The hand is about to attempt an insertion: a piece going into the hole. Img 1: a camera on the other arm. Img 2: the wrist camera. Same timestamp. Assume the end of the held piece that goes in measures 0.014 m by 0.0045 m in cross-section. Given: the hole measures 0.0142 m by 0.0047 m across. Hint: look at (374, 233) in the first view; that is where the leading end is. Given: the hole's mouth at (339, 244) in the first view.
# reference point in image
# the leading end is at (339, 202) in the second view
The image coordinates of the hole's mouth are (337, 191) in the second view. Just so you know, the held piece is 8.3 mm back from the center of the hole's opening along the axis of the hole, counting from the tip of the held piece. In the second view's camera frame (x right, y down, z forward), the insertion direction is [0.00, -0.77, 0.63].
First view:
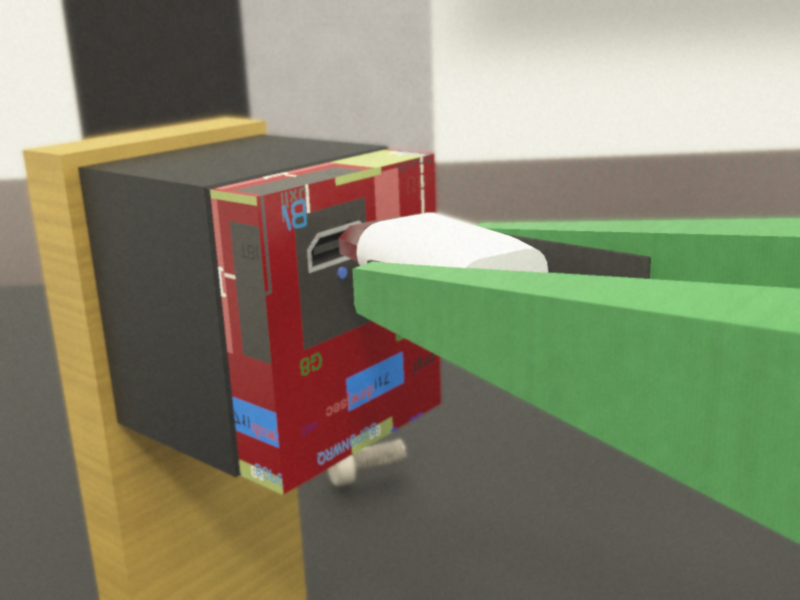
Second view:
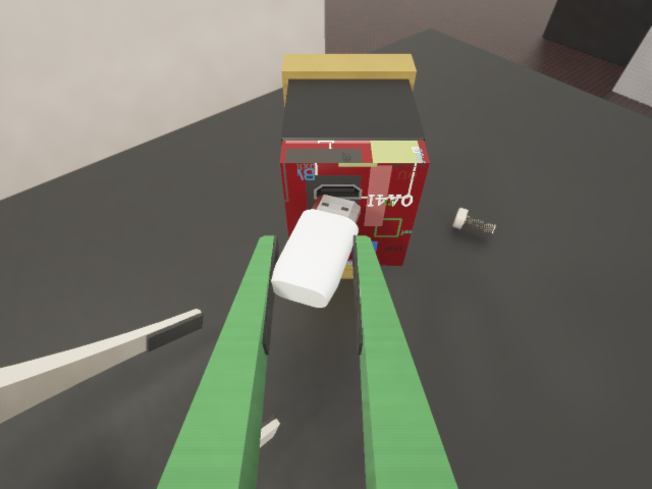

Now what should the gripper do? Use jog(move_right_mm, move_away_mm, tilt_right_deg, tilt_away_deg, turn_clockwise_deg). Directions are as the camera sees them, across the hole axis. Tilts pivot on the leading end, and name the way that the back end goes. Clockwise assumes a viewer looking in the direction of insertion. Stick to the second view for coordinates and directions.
jog(-0.3, 3.1, 18, 1, 0)

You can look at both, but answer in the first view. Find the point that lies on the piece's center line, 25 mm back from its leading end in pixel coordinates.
(460, 265)

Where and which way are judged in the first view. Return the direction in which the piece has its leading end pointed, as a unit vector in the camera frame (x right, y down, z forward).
[-0.52, -0.25, 0.82]

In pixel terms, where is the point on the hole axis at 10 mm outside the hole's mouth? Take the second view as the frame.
(338, 213)

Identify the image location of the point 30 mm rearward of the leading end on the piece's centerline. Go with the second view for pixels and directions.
(305, 278)

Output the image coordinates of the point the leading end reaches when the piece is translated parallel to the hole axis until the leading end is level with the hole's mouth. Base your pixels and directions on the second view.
(338, 184)

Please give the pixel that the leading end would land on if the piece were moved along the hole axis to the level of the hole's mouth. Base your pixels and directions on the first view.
(339, 227)

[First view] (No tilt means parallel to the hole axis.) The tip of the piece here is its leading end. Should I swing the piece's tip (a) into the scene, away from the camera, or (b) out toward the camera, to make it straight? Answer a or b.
b

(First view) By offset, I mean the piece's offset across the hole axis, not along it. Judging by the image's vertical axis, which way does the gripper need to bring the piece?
Down

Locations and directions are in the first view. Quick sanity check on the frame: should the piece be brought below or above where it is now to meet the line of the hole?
Below
